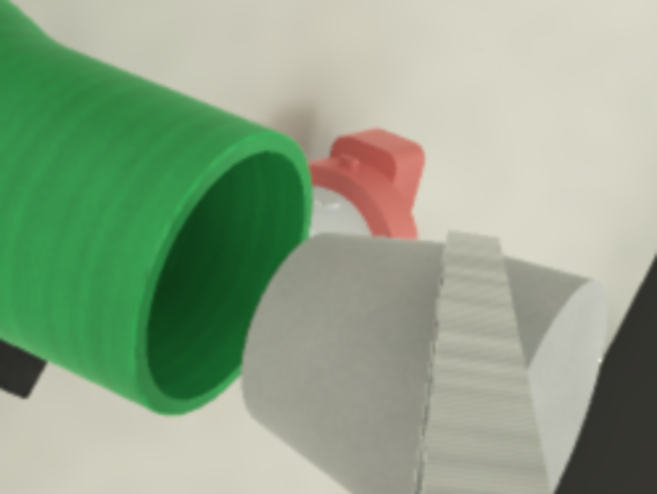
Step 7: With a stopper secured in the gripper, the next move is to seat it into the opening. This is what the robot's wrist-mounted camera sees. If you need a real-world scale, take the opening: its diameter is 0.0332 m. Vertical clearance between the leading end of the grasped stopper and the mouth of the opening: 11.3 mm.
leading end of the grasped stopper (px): (301, 329)
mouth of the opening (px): (232, 277)
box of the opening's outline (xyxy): [146, 151, 304, 399]
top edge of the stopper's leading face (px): (339, 235)
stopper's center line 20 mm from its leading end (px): (446, 385)
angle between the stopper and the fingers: 63°
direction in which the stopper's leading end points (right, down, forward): [-0.90, -0.32, 0.30]
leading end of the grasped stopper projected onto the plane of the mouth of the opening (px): (224, 295)
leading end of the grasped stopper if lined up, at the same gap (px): (309, 311)

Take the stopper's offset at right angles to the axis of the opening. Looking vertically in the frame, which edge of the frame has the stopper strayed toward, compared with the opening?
The bottom edge

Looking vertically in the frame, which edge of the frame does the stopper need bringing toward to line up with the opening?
The top edge

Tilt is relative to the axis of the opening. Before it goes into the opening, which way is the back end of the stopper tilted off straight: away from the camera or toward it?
The back end is tilted 4° toward the camera.

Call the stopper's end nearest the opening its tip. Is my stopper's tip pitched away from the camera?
Yes.

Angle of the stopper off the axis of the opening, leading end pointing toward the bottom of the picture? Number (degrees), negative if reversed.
3

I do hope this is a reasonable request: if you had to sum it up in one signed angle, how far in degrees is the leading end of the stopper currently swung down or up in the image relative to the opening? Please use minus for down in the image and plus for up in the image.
-3°
